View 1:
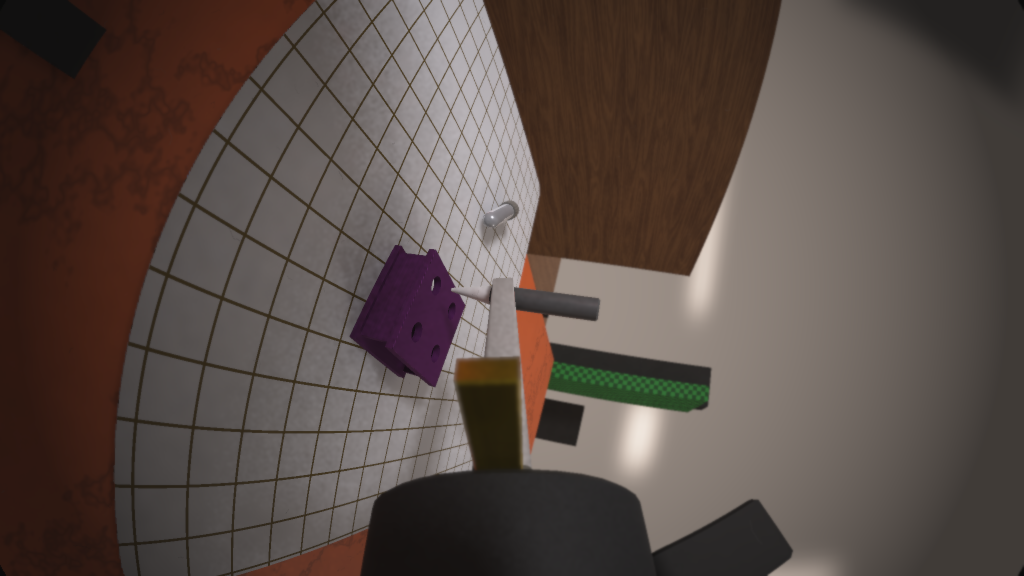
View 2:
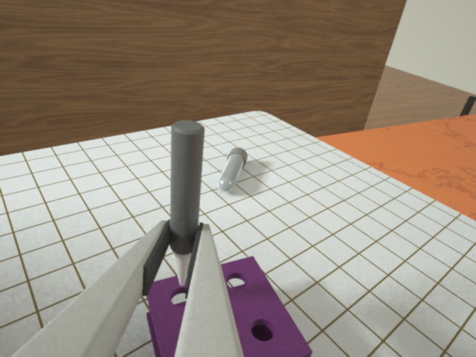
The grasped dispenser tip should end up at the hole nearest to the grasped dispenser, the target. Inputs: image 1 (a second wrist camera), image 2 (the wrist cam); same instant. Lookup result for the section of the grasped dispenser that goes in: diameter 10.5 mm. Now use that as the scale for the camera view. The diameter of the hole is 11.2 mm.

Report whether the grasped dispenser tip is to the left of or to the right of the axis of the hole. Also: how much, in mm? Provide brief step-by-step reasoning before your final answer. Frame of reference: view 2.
Tip at (182, 284), hole at (182, 296)
Gap along the axis ≈ 10.5 mm
Pushed straight in, it lands at (181, 298)
Its miss has a component of 0.4 px left
Scale that way ≈ 2.07 px/mm
Offset = 0.4 / 2.07 = 0.2 mm
Final answer: left, 0.2 mm
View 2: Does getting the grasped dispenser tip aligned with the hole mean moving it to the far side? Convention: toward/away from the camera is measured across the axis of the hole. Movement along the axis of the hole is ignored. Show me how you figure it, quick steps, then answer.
View 2: tip at (182, 284), hole at (182, 296)
View 1: tip at (451, 289), hole at (436, 285)
Let g be the gap along the axis, d the offset away from view 2's camera, and s the offset to the right in view 2
s ≈ -0.2 mm
In view 2 it looks 5.4 mm out along the axis: 0.61 g + 0.79 d = 5.4
In view 1 it looks 8.8 mm out along the axis: 0.89 g + 0.33 d + 0.33 s = 8.8
Solving: g = 10.4 mm, d = -1.2 mm
Final answer: yes
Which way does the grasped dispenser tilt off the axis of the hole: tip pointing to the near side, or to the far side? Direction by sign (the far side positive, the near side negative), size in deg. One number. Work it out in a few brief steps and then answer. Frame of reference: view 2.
Tip at (182, 284)
50 mm back along its center line: (185, 196)
If it were straight, that would be at (184, 198)
The difference has a component of 2.6 px to the far side
At about 1.49 px/mm, that's 2.6 / 1.49 = 1.7 mm
Its tail end leans asin(1.7 / 50) = 2° that way, so its tip points to the near side
Final answer: -2
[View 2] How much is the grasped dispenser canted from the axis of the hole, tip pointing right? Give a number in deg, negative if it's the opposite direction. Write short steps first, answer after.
Tip at (182, 284)
50 mm back along its center line: (185, 196)
If it were straight, that would be at (184, 198)
The difference has a component of 1.0 px right
At about 2.57 px/mm, that's 1.0 / 2.57 = 0.4 mm
Its tail end leans asin(0.4 / 50) = 0° that way
Final answer: 0
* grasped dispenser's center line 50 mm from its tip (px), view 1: (540, 302)
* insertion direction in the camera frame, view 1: [-0.95, -0.14, 0.27]
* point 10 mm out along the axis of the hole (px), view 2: (182, 283)
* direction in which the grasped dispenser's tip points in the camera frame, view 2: [-0.12, 0.87, 0.49]
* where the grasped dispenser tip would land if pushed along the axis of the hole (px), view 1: (435, 287)
